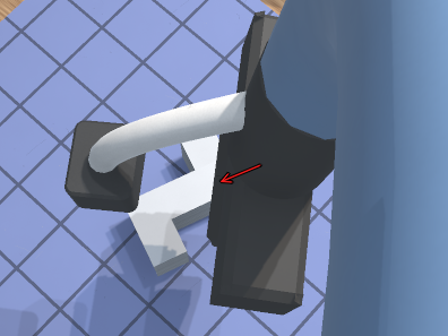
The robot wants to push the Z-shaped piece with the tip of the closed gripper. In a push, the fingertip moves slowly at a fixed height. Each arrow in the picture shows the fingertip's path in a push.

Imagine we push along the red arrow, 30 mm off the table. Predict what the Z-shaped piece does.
It slides along with almost no turn.
